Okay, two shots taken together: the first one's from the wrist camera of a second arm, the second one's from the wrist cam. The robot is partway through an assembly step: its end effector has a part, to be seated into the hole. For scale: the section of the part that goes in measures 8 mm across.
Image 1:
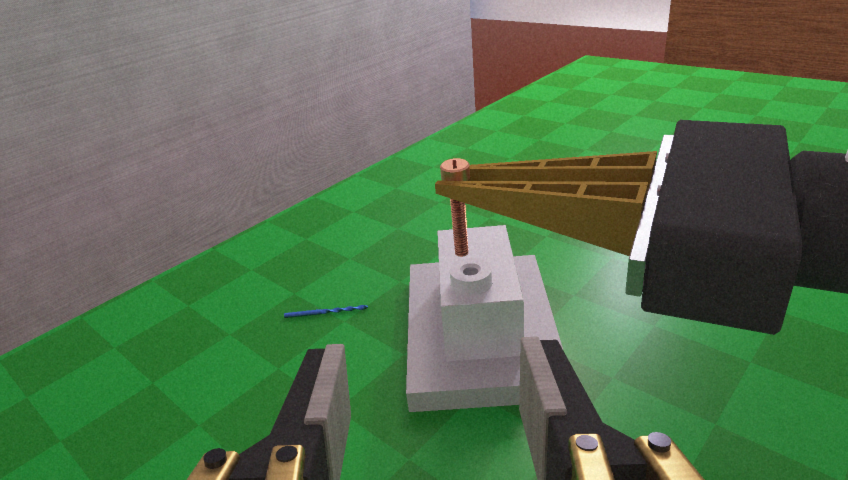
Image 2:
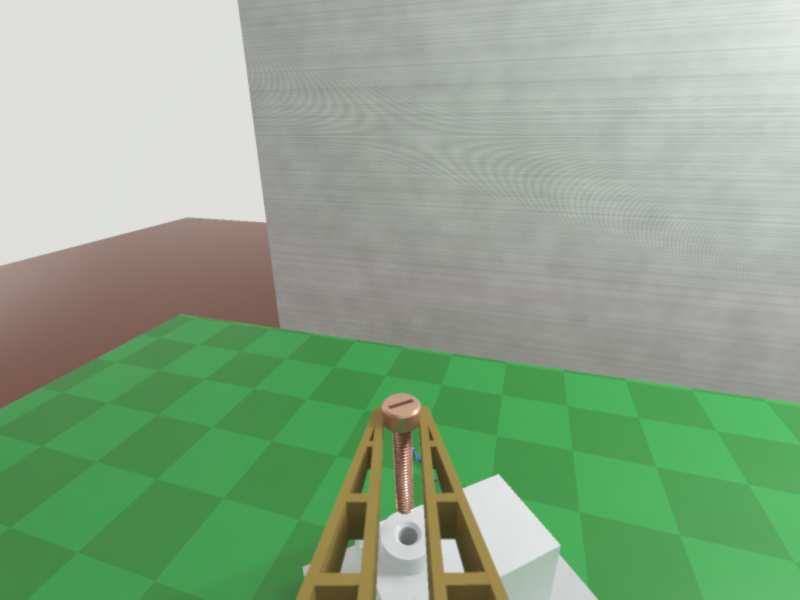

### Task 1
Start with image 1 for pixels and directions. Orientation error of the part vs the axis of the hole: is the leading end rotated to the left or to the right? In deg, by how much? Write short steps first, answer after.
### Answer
Leading end at [461, 253]
50 mm back along its center line: [455, 173]
If it were straight, that would be at [455, 172]
The difference has a component of 0.6 px to the left
At about 1.93 px/mm, that's 0.6 / 1.93 = 0.3 mm
Its upper end leans asin(0.3 / 50) = 0° that way
So: 0°
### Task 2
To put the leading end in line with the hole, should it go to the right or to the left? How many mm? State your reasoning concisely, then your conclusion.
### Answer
Leading end at [461, 253], hole at [470, 269]
Gap along the axis ≈ 11.0 mm
Pushed straight in, it lands at [462, 269]
Its miss has a component of 7.5 px to the left
Scale that way ≈ 1.75 px/mm
Offset = 7.5 / 1.75 = 4.3 mm
So: Right, 4.3 mm
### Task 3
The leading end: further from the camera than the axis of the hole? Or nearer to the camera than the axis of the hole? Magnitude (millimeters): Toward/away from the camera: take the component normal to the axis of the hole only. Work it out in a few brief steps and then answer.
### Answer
Image 1: leading end at [461, 253], hole at [470, 269]
Image 2: leading end at [404, 507], hole at [407, 533]
Let g be the gap along the axis, d the offset away from image 1's camera, and s the offset to the right in image 1
s ≈ -4.3 mm
In image 1 it looks 9.3 mm out along the axis: 0.83 g + 0.56 d = 9.3
In image 2 it looks -1.4 mm across the axis (right is positive): 0.91 d + 0.41 s = -1.4
Solving: g = 10.9 mm, d = 0.4 mm
So: Further, 0.4 mm
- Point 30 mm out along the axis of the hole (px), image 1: [467, 223]
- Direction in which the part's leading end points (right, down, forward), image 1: [0.10, 0.84, 0.54]
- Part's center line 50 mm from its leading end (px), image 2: [401, 415]
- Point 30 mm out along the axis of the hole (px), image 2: [408, 482]
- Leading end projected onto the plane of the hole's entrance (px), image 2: [404, 525]
